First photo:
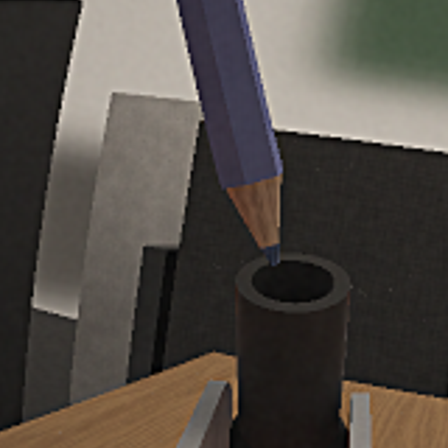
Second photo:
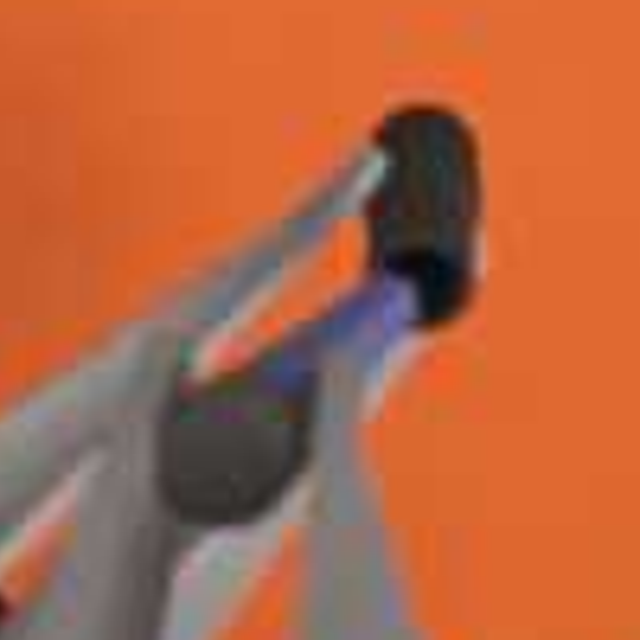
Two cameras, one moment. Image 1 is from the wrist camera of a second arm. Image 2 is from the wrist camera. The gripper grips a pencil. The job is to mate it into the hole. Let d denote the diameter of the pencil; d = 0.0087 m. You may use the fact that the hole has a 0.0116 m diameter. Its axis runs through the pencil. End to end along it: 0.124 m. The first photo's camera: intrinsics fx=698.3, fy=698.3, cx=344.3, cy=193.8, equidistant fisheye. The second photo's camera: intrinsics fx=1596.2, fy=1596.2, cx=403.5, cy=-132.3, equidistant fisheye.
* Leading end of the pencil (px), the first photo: (274, 265)
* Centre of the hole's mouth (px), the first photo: (293, 280)
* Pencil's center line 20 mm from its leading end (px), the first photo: (237, 116)
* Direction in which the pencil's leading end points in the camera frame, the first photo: [0.23, 0.96, 0.15]
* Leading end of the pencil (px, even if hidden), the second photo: (392, 297)
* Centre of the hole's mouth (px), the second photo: (419, 283)
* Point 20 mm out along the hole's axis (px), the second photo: (417, 352)
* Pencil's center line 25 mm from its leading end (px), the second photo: (375, 313)
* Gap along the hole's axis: 3.7 mm
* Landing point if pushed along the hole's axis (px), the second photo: (393, 285)
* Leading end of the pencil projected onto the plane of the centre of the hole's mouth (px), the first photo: (274, 289)

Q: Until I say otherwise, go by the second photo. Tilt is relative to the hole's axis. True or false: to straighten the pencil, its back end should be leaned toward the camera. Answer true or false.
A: false

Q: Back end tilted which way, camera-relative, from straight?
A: Toward the camera.

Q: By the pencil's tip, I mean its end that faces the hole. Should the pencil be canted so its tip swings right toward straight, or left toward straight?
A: Left

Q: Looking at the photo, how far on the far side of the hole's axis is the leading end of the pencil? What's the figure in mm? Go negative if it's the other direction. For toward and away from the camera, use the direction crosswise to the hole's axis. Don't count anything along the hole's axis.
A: 0.5

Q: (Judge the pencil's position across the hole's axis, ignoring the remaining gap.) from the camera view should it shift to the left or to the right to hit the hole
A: to the right

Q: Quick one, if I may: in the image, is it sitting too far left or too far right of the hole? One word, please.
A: left

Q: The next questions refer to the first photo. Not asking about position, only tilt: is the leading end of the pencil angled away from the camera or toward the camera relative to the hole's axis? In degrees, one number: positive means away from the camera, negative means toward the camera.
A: -15.6

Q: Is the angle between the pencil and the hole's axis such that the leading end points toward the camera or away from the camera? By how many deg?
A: 15.6 deg toward
